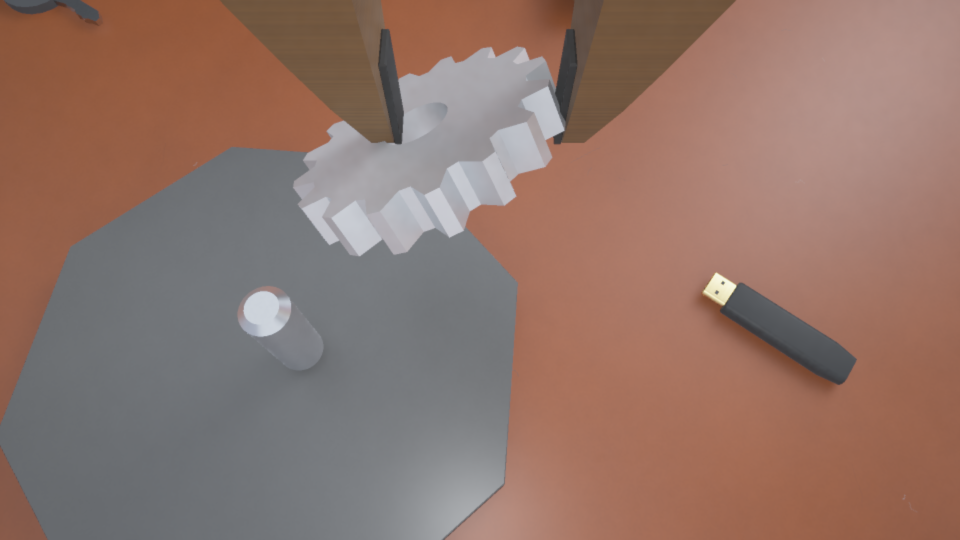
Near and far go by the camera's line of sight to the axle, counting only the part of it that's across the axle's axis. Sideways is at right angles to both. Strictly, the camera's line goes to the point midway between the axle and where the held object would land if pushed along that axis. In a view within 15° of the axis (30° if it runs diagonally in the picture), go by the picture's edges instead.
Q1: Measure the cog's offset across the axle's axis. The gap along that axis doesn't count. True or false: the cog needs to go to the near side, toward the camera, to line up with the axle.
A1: True
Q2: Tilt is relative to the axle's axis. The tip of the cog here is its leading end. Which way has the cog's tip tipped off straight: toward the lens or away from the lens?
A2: Toward the lens, by 32.7°.
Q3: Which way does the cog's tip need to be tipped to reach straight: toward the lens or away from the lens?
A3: Away from the lens, by 32.7°.
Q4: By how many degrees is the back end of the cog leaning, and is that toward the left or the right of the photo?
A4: 10.3°, toward the left.
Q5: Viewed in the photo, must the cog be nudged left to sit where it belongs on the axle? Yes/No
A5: Yes
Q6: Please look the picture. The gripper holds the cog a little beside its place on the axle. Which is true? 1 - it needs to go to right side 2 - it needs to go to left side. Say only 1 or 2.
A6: 2
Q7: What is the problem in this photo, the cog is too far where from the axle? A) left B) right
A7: B
